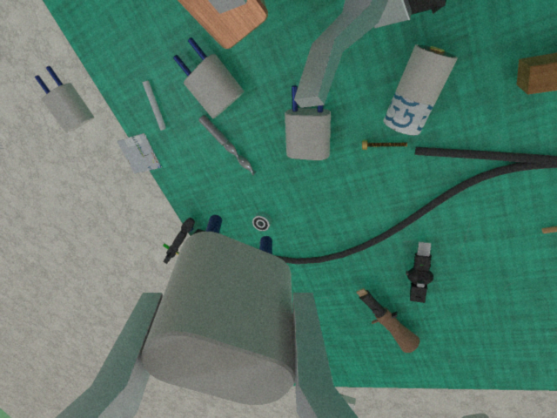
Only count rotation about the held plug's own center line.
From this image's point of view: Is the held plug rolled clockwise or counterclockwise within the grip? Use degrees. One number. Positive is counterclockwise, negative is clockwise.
-28

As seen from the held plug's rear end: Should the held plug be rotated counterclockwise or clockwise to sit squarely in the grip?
Counterclockwise
